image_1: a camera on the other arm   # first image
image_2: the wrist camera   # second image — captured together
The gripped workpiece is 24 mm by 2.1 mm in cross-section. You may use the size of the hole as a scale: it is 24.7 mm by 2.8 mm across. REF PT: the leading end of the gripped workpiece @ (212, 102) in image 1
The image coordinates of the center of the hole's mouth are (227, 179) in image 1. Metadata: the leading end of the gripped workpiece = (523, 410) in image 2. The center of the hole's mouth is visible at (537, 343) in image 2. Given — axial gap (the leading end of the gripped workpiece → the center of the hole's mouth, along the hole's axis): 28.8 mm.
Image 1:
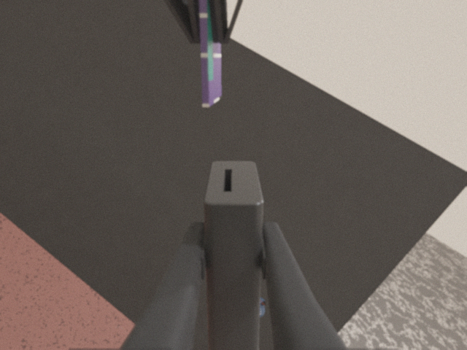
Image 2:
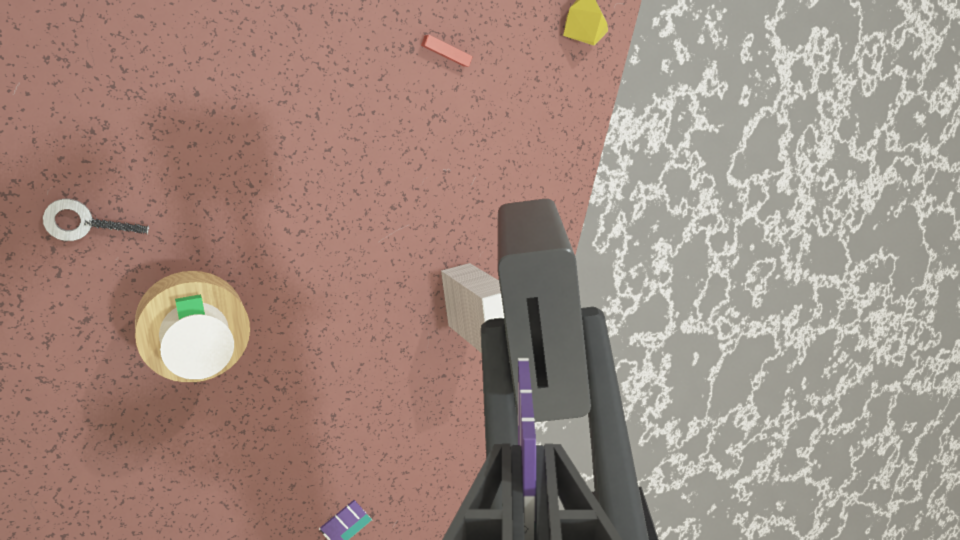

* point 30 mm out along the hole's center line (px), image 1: (227, 97)
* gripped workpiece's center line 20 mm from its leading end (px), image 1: (211, 39)
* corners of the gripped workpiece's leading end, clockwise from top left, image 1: (202, 107), (215, 98), (221, 98), (209, 107)
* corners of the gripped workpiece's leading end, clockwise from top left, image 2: (518, 358), (528, 358), (527, 459), (518, 459)
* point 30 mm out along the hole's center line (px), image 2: (545, 399)
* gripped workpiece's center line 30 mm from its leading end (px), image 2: (528, 494)
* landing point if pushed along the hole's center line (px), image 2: (519, 354)
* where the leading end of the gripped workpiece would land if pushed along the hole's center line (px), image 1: (214, 181)
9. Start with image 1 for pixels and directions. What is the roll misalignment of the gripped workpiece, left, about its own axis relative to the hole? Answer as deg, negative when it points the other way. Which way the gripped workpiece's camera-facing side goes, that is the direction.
+7
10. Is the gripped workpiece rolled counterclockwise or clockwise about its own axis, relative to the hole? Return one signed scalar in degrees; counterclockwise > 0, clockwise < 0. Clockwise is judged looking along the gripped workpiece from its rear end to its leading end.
-7
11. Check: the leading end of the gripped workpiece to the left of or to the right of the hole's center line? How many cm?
left, 0.50 cm
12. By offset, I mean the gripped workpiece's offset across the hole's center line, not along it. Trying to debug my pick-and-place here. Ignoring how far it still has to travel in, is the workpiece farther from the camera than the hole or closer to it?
Closer
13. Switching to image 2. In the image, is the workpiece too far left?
Yes
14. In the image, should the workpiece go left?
No
